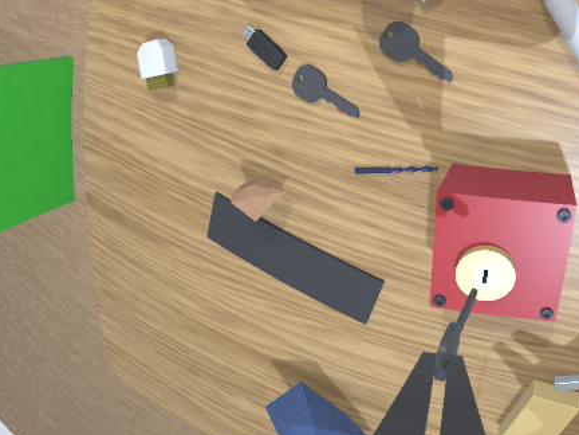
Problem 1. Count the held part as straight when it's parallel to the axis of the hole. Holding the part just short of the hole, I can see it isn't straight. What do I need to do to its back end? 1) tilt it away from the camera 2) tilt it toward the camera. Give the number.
2
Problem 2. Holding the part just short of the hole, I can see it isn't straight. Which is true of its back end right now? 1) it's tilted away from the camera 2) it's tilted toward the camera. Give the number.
1
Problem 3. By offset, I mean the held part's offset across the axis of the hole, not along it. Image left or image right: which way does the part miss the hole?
Image left
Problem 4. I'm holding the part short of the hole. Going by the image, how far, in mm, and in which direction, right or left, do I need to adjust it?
2.9 mm, right
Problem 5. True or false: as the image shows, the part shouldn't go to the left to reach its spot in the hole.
True
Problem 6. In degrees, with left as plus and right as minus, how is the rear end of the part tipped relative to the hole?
+7°
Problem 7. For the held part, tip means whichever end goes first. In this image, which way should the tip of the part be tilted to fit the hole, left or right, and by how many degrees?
Left, 7 degrees
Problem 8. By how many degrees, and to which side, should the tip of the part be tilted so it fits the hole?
7° to the left
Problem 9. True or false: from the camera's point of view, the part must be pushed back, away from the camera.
True
